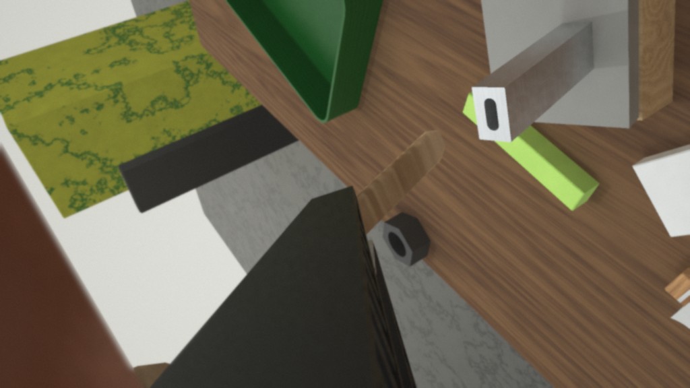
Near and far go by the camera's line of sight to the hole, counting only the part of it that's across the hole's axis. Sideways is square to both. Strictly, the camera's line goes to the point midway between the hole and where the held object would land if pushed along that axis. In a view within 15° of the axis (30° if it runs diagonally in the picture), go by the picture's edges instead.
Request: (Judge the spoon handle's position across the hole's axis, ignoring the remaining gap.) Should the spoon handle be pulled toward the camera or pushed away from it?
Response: pushed
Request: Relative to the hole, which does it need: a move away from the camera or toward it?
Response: away
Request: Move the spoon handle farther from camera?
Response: Yes
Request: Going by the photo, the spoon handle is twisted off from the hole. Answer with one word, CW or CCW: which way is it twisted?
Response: CCW
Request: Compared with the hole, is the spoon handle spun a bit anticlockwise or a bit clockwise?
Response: anticlockwise
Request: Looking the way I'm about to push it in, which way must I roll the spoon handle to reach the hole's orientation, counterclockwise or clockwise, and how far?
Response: Clockwise, 6.8°.
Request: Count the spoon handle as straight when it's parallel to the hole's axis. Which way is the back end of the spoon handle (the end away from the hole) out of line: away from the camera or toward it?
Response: Away from the camera
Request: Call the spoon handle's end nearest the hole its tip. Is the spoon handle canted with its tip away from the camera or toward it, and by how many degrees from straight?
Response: Tip toward the camera, 3.4°
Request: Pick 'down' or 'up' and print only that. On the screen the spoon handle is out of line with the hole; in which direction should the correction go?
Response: down
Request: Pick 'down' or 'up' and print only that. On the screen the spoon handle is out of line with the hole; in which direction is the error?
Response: up
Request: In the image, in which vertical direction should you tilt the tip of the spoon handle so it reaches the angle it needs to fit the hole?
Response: Down
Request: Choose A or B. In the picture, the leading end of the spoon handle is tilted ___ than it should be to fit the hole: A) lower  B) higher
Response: B
